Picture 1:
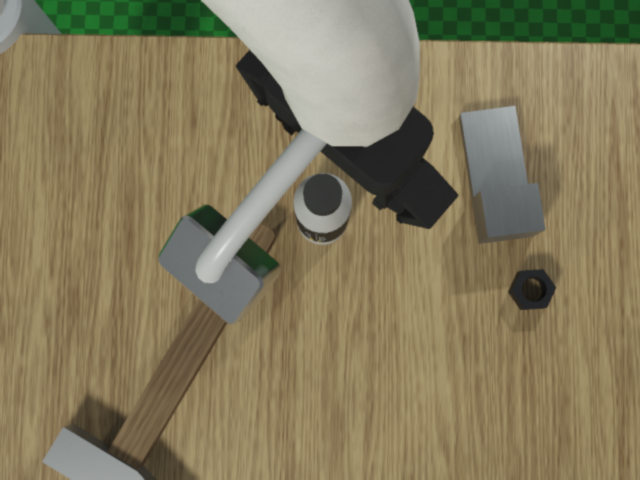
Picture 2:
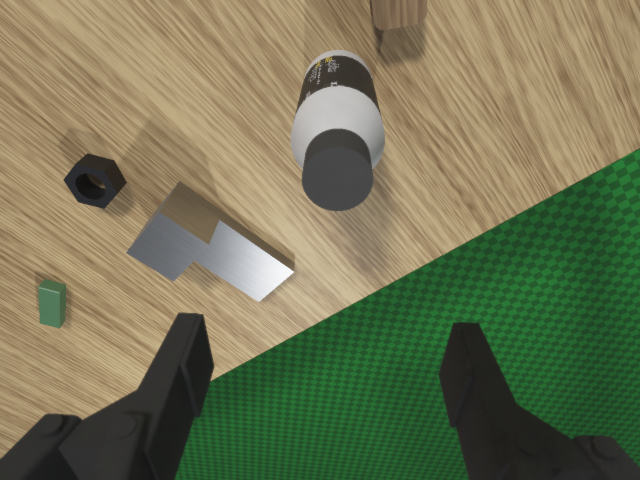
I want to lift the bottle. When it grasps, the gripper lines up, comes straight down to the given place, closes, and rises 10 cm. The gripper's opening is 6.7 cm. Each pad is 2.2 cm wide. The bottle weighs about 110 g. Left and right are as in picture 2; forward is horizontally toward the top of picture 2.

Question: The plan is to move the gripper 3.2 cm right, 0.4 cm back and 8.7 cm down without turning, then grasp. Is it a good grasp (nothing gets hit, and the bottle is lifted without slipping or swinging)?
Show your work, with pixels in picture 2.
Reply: Open fingertips: (328, 200) and (476, 204)
Their height above the table: 10.7 cm
Way in: a finger hits the bottle at (324, 209).
Answer: No.

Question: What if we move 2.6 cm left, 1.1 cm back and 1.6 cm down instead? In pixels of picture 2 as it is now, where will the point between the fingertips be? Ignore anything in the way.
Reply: (248, 326)

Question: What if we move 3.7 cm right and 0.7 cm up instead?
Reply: (463, 370)

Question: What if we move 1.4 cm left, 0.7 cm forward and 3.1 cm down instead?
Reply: (288, 257)

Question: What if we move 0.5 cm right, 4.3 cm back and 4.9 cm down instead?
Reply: (338, 323)

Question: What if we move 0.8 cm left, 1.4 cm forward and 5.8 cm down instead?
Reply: (308, 199)

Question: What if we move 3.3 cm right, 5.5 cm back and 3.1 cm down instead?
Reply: (406, 377)

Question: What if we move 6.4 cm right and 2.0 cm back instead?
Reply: (535, 394)

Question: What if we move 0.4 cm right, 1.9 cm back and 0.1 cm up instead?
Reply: (339, 388)
